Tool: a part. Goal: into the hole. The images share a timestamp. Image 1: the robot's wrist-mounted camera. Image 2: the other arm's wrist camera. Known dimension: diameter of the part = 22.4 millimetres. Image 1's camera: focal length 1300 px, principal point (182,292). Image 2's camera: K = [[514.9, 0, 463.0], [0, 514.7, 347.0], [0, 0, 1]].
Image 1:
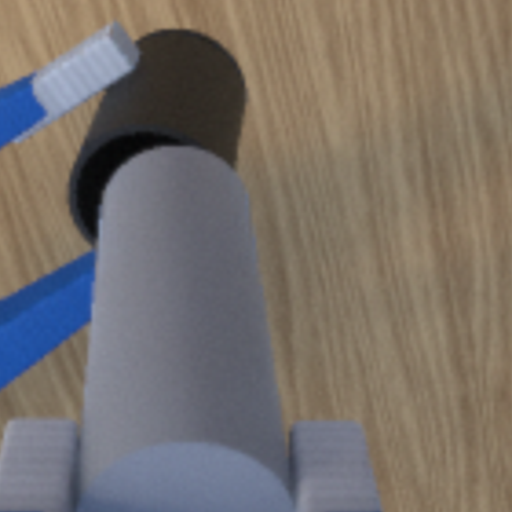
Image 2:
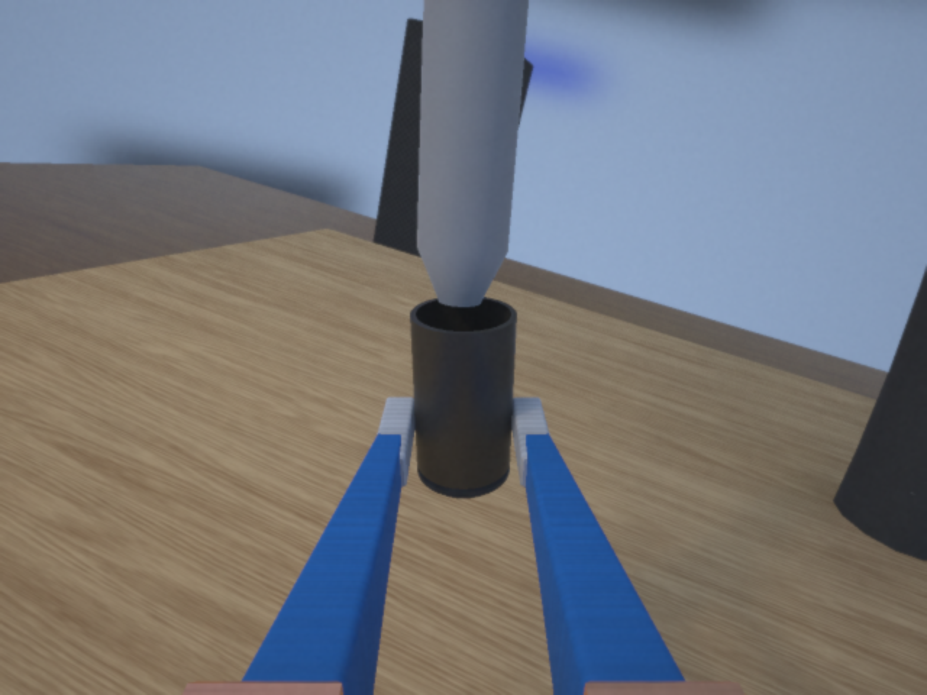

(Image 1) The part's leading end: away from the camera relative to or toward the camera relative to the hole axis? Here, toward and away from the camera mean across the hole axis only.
toward
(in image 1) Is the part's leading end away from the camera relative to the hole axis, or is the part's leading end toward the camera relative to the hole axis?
toward
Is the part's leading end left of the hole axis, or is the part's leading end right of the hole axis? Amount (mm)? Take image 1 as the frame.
right, 3.3 mm
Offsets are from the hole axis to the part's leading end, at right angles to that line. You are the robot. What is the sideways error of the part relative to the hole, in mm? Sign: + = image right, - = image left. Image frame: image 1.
+3.3 mm
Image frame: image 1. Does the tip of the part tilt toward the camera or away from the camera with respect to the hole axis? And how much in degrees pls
away, 2.5°
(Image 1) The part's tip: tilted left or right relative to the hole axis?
left
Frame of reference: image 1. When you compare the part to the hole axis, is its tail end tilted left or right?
right
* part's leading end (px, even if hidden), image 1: (174,178)
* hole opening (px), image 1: (147,199)
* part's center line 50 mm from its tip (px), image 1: (179,343)
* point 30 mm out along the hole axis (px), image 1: (120,292)
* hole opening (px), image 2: (463,312)
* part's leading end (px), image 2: (459,301)
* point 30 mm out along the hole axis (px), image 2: (463,184)
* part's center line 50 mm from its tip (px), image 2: (471,82)
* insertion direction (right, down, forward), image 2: [0.00, 0.91, 0.42]
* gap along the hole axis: 0.7 mm
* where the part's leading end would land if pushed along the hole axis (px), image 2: (459,304)
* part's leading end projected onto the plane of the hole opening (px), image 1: (175,176)
